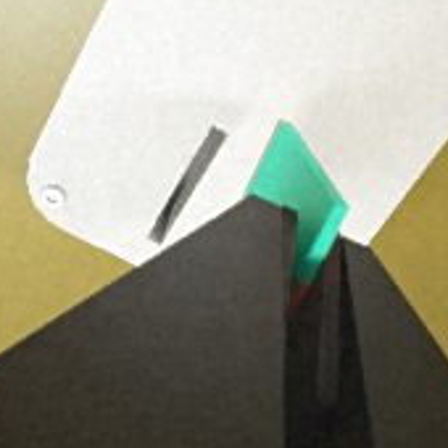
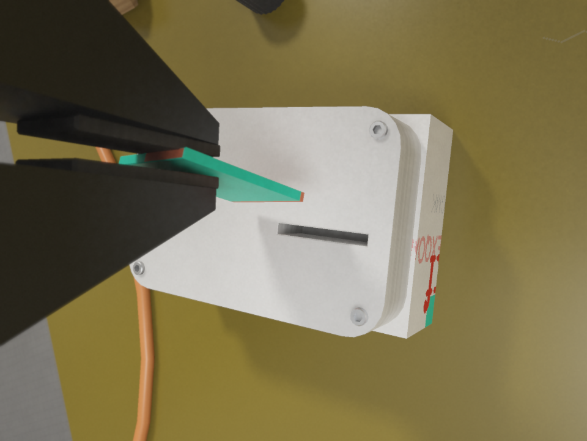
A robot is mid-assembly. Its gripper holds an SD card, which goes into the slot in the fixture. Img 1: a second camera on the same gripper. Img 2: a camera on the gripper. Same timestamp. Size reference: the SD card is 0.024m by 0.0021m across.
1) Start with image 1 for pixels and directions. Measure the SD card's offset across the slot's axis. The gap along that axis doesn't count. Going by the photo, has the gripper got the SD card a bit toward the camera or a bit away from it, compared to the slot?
A bit toward the camera, 8.0 mm.

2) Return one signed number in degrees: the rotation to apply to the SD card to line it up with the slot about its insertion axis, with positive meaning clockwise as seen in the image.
3.3

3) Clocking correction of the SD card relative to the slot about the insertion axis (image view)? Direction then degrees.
CW 3.3 deg

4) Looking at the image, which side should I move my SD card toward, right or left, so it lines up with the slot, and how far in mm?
Left, 9.9 mm

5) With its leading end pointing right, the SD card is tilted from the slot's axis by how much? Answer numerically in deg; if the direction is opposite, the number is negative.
-13.7

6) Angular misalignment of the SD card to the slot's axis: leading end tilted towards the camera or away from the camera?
away
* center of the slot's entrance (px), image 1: (185, 188)
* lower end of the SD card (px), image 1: (251, 190)
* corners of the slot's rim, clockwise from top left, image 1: (212, 126), (228, 134), (160, 246), (145, 239)
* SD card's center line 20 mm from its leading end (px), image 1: (278, 247)
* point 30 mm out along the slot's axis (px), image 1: (151, 299)
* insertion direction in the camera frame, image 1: [0.02, -0.56, 0.83]
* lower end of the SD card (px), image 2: (267, 198)
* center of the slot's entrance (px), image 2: (320, 234)
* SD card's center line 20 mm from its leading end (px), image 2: (199, 174)
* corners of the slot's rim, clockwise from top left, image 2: (277, 222), (368, 234), (366, 246), (276, 233)
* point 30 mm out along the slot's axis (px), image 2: (246, 235)
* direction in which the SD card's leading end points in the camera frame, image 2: [0.68, 0.21, 0.70]
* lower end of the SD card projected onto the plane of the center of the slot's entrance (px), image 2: (286, 199)
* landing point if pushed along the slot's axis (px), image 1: (256, 162)

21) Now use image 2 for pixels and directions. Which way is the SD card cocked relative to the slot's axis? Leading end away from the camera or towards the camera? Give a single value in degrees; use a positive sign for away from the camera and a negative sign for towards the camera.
-13.4
